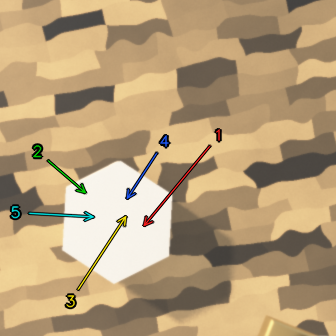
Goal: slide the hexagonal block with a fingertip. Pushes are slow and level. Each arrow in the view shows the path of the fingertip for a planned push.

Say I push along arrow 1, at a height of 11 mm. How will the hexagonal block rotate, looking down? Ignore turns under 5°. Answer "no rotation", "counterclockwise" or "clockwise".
clockwise
